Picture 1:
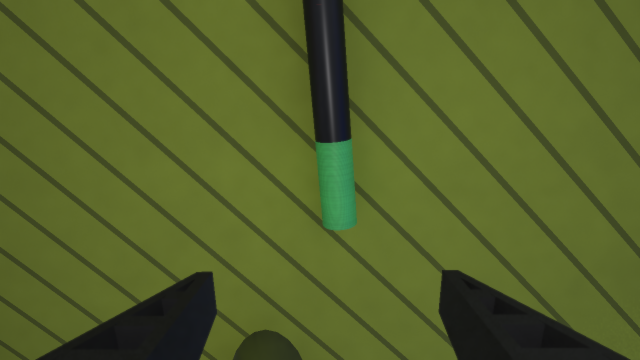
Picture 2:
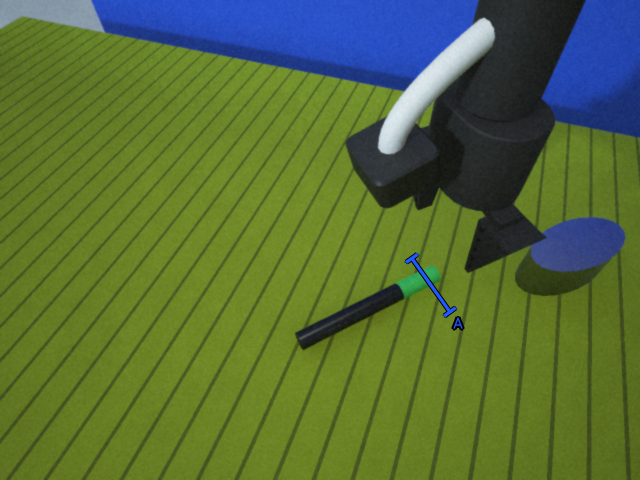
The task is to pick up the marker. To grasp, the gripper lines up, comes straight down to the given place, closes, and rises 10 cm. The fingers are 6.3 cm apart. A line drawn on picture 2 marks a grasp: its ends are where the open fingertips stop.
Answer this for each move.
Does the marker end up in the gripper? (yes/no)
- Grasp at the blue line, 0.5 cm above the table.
yes
